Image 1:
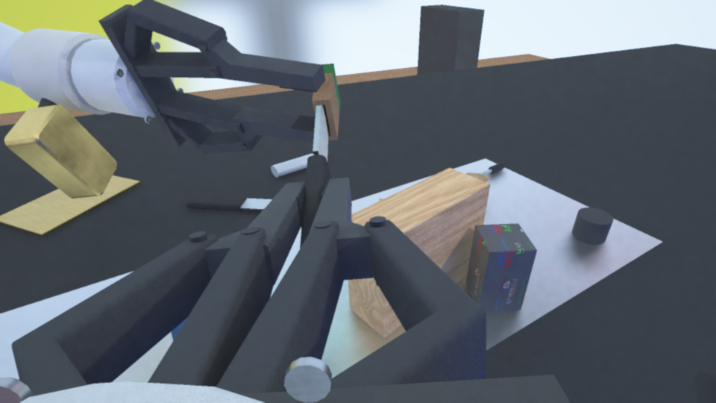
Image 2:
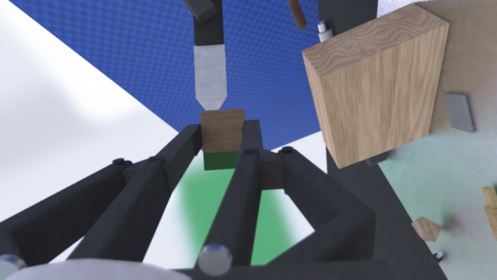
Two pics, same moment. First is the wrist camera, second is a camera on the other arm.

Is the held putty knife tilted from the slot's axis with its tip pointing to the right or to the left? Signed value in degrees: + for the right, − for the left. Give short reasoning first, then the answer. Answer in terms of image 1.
Tip at [322, 112]
50 mm back along its center line: [319, 181]
If it were straight, that would be at [314, 180]
The difference has a component of 5.2 px to the right
At about 2.3 px/mm, that's 5.2 / 2.3 = 2.3 mm
Its tail end leans asin(2.3 / 50) = 3° that way, so its tip points to the left
=> -3
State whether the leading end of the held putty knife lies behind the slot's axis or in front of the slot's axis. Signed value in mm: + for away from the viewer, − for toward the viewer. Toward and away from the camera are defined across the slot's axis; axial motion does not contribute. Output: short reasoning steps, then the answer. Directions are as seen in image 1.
Image 1: tip at [322, 112], slot at [325, 121]
Image 2: tip at [212, 110], slot at [222, 110]
Let g be the gap along the axis, d the offset away from image 1's camera, and s the offset to the right in image 1
s ≈ -1.8 mm
In image 1 it looks -4.6 mm out along the axis: 0.6 g + 0.8 d + 0.01 s = -4.6
In image 2 it looks 0.8 mm out along the axis: 0.99 g + 0.05 d - 0.12 s = 0.8
Solving: g = 0.9 mm, d = -6.4 mm
=> -6.4
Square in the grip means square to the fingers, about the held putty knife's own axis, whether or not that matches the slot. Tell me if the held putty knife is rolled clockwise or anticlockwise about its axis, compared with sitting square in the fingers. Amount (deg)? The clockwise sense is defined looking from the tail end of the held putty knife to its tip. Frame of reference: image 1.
Anticlockwise, 2 degrees
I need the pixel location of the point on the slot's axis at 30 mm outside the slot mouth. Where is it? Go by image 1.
[320, 159]
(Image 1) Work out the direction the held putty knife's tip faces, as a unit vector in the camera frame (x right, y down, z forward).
[-0.03, -0.76, 0.65]
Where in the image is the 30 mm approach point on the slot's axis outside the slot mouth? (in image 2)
[219, 63]
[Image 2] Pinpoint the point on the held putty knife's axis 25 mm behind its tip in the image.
[210, 70]
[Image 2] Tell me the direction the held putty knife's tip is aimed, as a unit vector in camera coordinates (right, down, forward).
[0.05, 1.00, -0.05]
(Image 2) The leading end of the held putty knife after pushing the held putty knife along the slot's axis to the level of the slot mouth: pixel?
[212, 111]
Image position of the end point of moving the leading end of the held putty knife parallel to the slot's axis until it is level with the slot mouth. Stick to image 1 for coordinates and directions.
[323, 111]
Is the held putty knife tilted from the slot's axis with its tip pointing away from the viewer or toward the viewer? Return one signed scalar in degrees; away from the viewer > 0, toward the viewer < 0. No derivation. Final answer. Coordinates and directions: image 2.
-2
